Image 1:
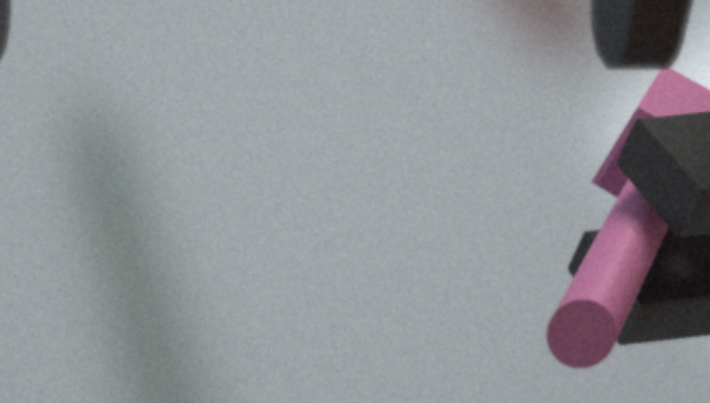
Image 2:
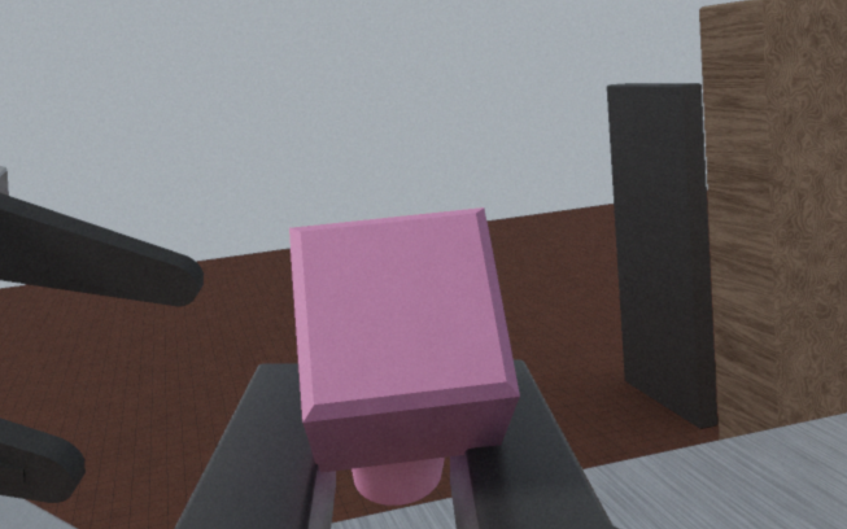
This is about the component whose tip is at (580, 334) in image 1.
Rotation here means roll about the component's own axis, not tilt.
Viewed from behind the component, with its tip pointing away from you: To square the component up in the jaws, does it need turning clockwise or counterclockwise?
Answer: Clockwise
